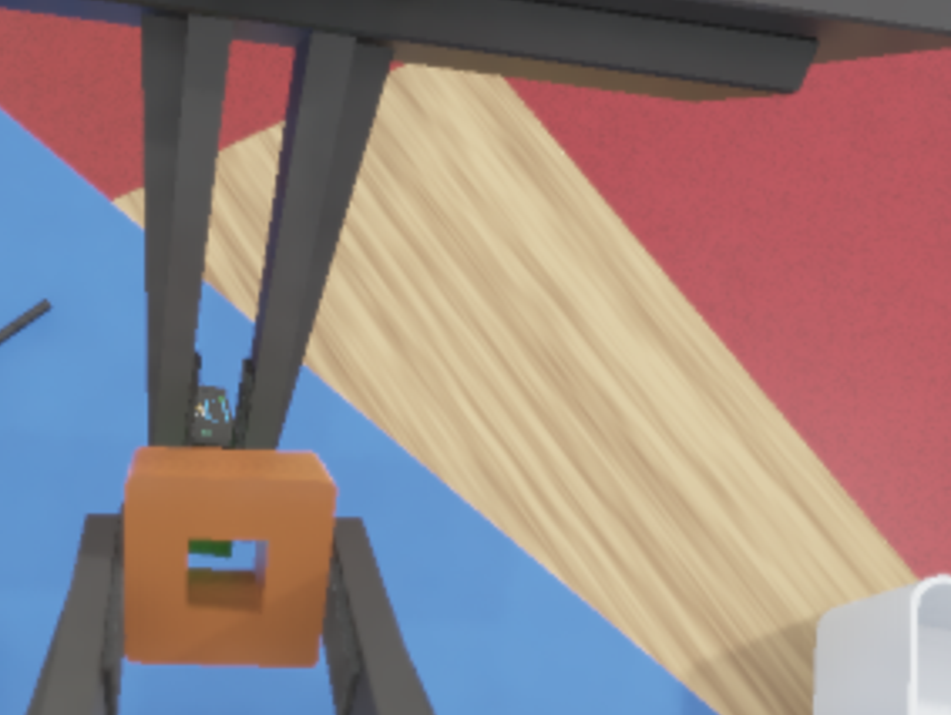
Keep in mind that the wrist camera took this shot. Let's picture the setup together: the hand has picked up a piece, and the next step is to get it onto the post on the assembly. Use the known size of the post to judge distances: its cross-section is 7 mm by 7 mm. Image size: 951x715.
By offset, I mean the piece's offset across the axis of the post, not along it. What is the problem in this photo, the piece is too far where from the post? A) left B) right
B
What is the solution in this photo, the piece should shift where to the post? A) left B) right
A
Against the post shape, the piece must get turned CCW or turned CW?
CW
